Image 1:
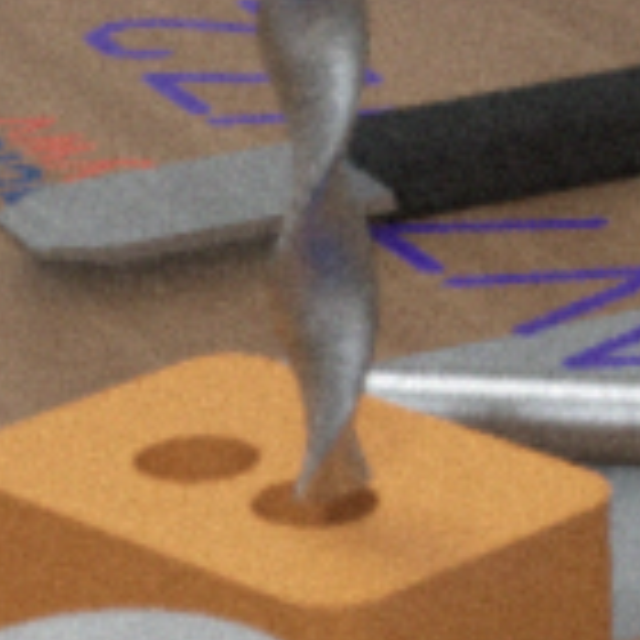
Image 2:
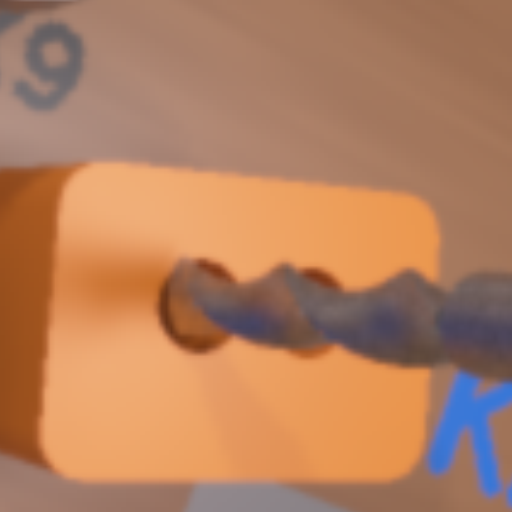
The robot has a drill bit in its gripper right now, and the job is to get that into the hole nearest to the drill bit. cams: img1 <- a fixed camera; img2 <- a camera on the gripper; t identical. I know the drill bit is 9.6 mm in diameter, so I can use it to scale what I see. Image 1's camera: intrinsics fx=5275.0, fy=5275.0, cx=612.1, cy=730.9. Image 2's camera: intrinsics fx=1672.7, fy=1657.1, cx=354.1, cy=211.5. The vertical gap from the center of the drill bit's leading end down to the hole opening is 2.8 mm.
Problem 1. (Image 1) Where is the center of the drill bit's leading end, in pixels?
[332, 487]
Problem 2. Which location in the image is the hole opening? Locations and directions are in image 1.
[314, 502]
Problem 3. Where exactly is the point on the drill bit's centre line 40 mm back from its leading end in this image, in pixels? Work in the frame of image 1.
[313, 47]
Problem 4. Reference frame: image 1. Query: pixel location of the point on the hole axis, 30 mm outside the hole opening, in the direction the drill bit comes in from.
[300, 179]
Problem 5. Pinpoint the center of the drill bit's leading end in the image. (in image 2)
[185, 295]
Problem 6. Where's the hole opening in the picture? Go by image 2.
[201, 306]
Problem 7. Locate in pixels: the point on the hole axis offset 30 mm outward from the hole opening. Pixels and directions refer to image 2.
[328, 320]
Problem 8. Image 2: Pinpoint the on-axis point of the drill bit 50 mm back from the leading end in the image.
[421, 318]
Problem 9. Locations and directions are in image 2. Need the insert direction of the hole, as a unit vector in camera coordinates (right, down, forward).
[-0.52, 0.00, 0.85]
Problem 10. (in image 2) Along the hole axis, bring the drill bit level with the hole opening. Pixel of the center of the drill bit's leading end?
[174, 294]
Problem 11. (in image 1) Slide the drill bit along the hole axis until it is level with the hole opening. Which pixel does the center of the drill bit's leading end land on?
[333, 517]
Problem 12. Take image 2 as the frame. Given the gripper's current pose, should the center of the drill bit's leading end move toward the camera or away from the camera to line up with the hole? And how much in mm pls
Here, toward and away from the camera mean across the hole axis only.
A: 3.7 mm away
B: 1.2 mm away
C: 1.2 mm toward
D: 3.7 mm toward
A
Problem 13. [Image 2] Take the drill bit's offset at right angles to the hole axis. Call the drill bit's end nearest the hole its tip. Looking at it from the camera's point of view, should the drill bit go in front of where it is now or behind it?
behind
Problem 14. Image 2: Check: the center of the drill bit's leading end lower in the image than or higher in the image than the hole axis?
higher
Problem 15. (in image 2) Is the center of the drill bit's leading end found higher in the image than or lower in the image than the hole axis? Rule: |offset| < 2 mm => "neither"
neither
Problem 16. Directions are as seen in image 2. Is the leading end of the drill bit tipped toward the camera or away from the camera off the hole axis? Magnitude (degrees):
0°
